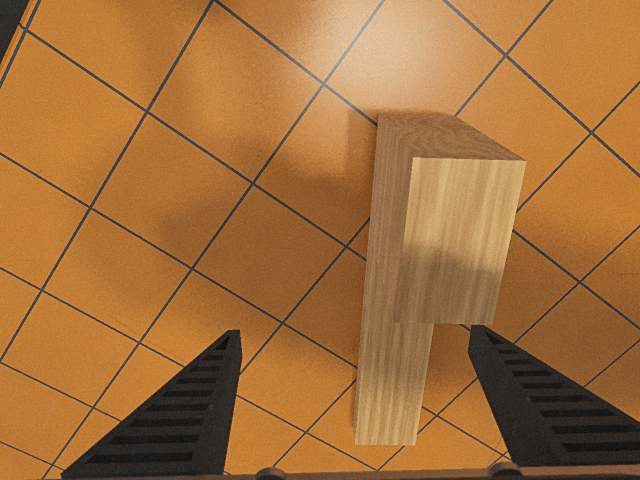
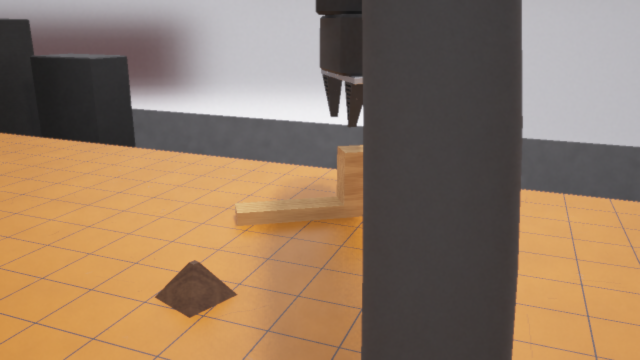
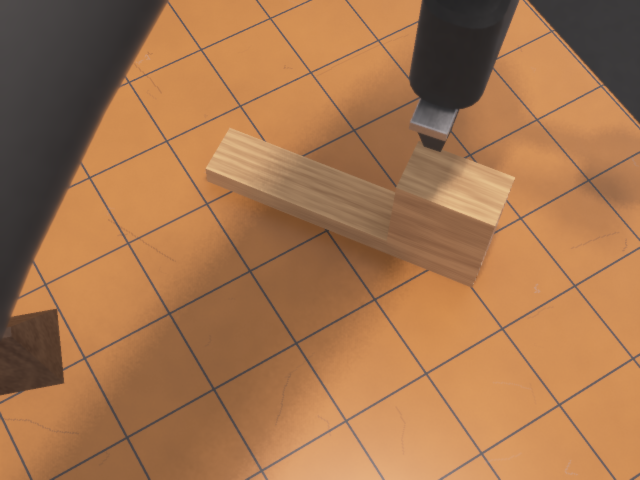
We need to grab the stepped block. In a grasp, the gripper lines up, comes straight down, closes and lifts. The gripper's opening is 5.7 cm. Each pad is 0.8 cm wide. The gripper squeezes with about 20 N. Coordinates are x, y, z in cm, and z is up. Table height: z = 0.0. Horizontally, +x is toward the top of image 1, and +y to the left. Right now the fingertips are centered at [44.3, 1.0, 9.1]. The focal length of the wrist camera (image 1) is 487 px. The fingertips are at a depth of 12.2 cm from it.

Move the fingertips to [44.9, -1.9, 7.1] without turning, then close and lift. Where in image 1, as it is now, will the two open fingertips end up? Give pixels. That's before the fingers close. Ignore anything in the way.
[352, 283] and [552, 279]

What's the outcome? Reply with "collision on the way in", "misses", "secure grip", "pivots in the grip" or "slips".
misses

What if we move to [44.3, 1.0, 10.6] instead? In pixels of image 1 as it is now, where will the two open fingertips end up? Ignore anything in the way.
[233, 383] and [489, 377]

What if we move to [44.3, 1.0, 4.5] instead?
[258, 261] and [428, 258]
